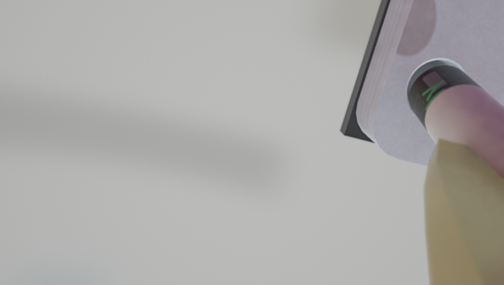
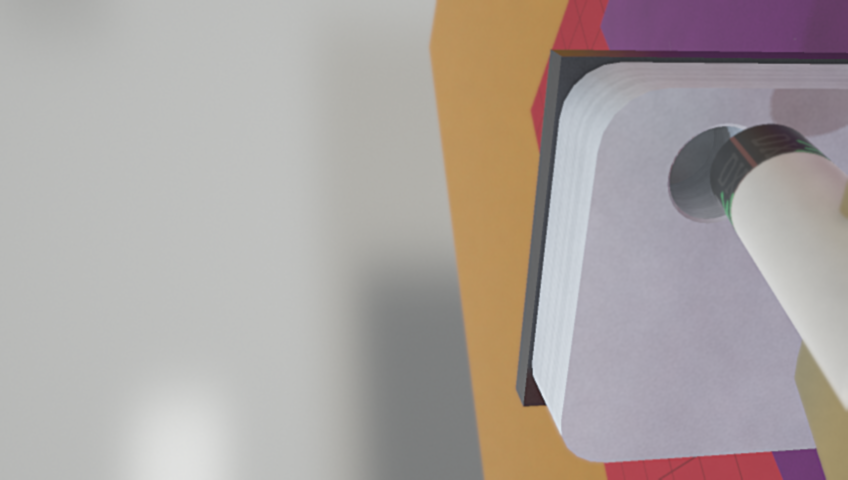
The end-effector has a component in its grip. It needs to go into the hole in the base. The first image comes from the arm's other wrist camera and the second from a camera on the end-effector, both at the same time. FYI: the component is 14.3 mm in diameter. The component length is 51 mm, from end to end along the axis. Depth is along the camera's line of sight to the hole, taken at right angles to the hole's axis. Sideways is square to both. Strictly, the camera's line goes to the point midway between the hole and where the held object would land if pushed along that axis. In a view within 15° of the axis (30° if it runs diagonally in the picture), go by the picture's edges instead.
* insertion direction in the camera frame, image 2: [-0.14, -0.41, 0.90]
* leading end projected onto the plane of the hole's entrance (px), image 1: (420, 86)
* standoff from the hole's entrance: 11.3 mm
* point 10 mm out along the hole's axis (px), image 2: (751, 197)
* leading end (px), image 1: (438, 93)

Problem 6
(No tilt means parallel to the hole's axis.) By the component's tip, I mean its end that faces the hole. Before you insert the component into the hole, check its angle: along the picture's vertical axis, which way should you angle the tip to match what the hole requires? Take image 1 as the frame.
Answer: Down
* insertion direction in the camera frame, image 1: [-0.01, -0.26, 0.97]
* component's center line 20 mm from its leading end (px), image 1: (473, 131)
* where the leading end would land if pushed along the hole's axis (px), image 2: (722, 147)
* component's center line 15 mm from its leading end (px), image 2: (796, 213)
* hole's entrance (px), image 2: (718, 174)

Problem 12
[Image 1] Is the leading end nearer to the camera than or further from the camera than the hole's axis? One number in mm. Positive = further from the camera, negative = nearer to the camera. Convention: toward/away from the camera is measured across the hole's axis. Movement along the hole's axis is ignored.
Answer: -4.5

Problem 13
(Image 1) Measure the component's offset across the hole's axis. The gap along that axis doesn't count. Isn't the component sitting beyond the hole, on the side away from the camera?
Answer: No
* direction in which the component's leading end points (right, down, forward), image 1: [0.02, -0.48, 0.88]
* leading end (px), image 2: (761, 171)
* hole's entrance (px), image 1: (437, 90)
